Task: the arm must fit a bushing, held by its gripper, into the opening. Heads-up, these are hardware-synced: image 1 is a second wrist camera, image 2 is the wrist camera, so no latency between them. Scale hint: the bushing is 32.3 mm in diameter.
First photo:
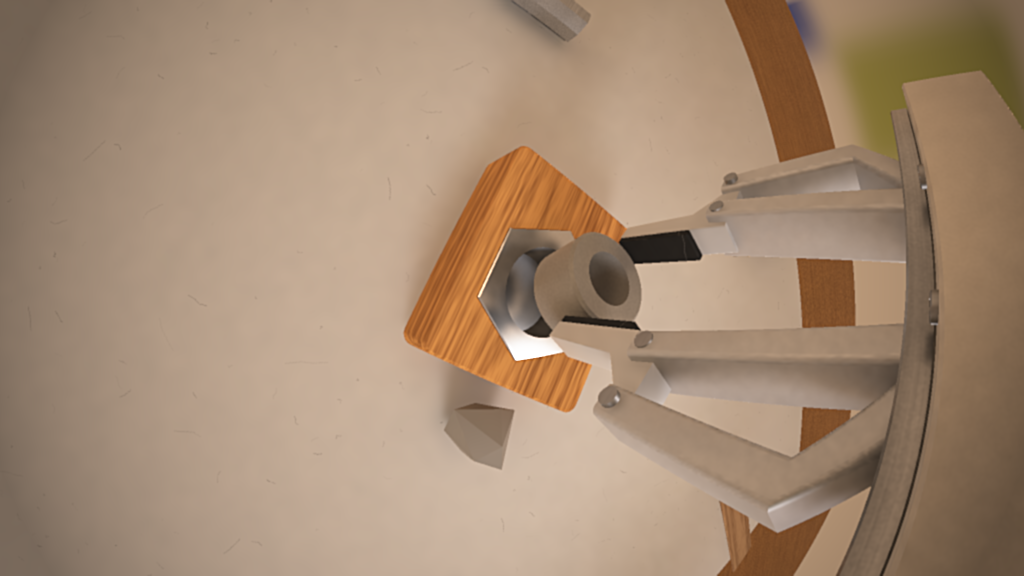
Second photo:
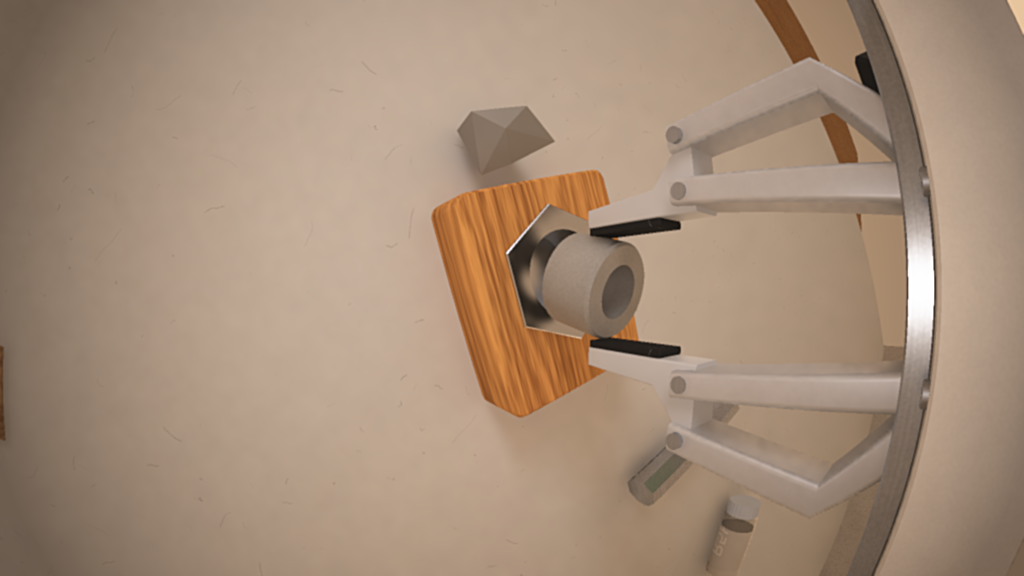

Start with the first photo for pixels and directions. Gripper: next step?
Tilt the bushing's rear end 18 degrees down in the image and 2 degrees toward the camera, pivoting on its leading end. Move the bushing 1 mm up in the image and 4 mm toward the camera. Then push it straight in.
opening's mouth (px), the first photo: (545, 292)
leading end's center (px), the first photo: (571, 295)
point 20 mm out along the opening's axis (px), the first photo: (581, 293)
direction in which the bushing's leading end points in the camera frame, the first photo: [-0.53, 0.30, 0.79]
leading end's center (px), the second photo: (575, 278)
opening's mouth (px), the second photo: (566, 272)
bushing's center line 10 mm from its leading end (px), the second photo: (597, 285)
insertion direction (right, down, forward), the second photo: [-0.51, 0.00, 0.86]
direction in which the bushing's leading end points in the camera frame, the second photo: [-0.64, -0.25, 0.73]
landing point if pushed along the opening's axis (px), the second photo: (558, 278)
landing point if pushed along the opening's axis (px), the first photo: (555, 295)
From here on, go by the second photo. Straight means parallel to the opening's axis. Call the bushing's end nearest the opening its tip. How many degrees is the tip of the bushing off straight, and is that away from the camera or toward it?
10°, toward the camera
